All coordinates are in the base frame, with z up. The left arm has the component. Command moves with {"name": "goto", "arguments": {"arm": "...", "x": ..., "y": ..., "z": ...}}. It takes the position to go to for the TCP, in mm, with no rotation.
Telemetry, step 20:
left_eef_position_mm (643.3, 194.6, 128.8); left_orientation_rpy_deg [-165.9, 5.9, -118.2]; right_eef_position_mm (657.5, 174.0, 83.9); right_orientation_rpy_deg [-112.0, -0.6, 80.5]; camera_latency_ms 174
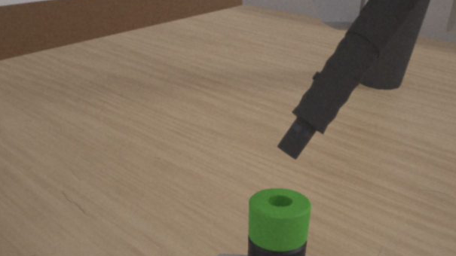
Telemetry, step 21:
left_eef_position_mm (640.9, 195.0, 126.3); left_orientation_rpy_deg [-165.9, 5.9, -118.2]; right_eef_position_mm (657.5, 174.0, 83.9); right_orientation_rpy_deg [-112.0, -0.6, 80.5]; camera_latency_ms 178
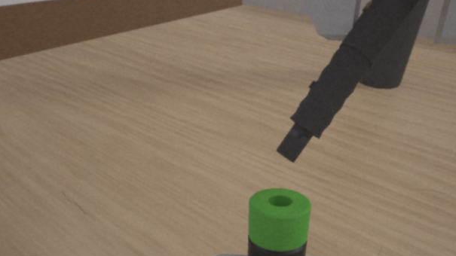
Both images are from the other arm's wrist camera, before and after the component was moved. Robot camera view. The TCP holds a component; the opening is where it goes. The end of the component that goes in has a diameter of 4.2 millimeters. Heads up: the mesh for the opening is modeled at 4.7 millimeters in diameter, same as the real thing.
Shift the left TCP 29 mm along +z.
{"name": "goto", "arguments": {"arm": "left", "x": 640.9, "y": 195.0, "z": 155.3}}
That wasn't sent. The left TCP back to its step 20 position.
{"name": "goto", "arguments": {"arm": "left", "x": 643.3, "y": 194.6, "z": 128.8}}
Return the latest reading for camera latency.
178 ms
